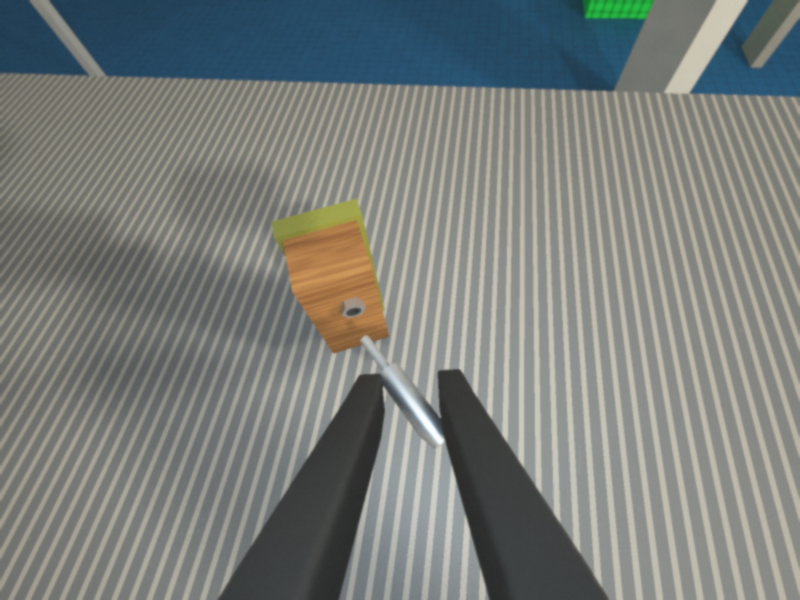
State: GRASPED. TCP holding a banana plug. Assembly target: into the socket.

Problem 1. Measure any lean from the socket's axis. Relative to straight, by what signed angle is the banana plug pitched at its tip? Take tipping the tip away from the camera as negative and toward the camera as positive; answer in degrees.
-3°

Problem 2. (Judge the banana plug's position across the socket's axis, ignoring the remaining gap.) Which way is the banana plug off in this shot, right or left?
It's off to the right.

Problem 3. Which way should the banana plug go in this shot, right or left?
It should go left.

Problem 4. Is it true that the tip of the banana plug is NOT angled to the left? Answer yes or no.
no

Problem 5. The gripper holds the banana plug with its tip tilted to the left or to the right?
The tip is tilted to the left.

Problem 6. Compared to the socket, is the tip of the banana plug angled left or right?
Left.
